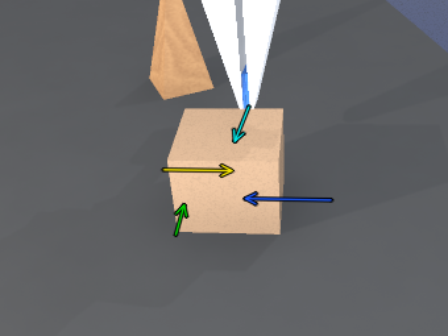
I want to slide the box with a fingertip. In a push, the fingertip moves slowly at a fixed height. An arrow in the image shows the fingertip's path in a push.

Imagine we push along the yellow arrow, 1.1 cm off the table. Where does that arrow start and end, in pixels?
From (163, 169) to (231, 170)

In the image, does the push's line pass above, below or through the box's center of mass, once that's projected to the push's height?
Above it

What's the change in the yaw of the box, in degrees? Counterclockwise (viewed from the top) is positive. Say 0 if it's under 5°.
-33
